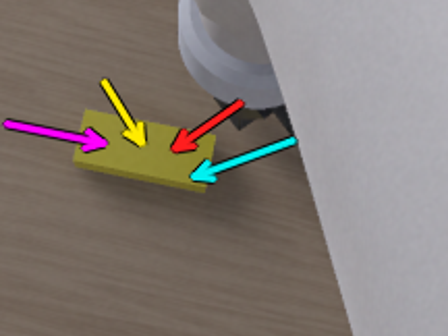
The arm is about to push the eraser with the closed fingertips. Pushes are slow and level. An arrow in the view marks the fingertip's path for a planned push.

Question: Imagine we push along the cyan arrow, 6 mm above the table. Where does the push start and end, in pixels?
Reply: From (293, 140) to (194, 176)

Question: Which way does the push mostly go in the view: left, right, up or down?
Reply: left

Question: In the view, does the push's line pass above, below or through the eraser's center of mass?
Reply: Below it

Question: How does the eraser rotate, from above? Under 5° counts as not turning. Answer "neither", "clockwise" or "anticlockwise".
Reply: clockwise
